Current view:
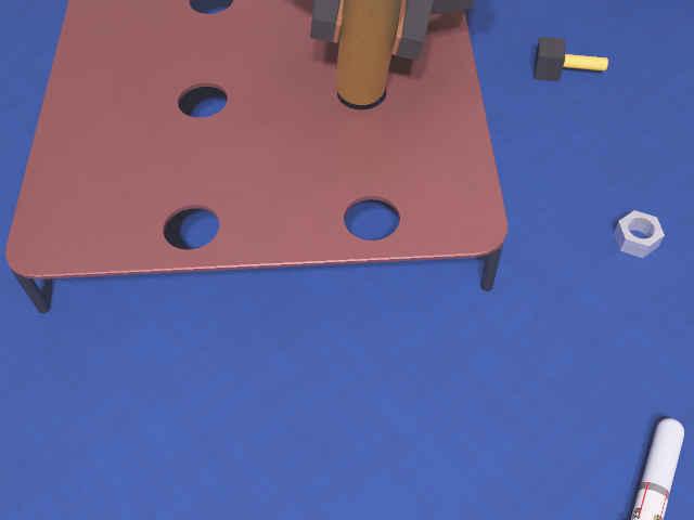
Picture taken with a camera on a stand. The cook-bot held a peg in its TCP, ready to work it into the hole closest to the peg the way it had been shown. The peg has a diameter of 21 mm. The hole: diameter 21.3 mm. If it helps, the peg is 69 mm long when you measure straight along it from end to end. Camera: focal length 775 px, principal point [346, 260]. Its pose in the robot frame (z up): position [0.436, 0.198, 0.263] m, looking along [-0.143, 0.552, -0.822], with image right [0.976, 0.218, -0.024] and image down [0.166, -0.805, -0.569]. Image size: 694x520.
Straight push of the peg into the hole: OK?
Not yet. Swing the peg's top 6° left and 11° to the far side, pivoting on its tip. Move the peg 0.8 mm right and 0.7 mm to the far side. Then guide it straight in.
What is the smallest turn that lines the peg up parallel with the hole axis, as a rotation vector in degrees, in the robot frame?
[-9, -8, 0]
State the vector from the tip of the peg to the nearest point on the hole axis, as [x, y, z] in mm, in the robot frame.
[0.7, 0.9, 0.0]
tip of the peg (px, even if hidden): [359, 87]
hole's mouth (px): [361, 92]
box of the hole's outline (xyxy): [337, 75, 386, 109]
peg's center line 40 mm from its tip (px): [369, 22]
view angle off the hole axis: 47°
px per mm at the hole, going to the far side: 1.6
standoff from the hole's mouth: 3.4 mm
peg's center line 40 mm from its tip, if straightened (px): [358, 8]
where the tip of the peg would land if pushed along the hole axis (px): [360, 93]
